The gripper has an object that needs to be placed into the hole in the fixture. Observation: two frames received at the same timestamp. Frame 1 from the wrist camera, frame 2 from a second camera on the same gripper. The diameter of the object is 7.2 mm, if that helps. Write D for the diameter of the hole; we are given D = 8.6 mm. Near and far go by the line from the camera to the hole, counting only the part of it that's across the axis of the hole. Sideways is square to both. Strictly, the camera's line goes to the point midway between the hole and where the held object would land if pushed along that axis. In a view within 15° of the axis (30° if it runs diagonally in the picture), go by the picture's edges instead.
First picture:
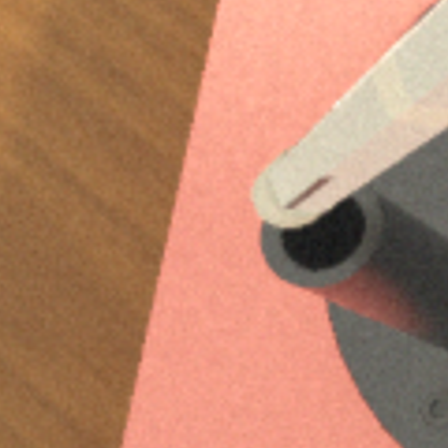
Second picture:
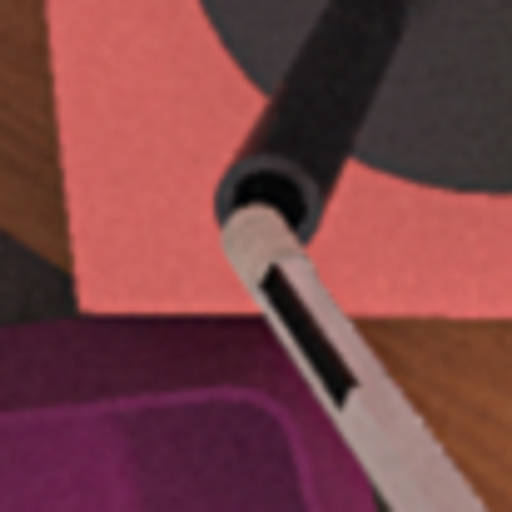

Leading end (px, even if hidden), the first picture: (289, 193)
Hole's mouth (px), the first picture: (321, 229)
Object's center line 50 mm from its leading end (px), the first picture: (372, 125)
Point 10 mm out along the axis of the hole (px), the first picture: (287, 211)
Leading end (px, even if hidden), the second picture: (250, 233)
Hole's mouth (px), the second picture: (267, 207)
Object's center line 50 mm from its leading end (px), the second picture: (414, 474)
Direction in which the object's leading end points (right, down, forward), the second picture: [-0.46, -0.49, 0.74]
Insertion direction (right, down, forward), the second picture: [0.00, -0.48, 0.88]
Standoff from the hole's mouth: 11 mm
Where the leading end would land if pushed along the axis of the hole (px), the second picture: (270, 194)
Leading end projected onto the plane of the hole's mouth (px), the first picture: (327, 215)
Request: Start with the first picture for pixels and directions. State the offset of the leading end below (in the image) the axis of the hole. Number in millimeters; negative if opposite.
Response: -2
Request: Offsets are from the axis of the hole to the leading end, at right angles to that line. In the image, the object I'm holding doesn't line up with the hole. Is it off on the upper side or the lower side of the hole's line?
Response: upper
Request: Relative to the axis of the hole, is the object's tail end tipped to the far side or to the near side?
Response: Near side
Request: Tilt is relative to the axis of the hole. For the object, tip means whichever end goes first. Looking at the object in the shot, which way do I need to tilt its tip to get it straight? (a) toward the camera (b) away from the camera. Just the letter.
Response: a
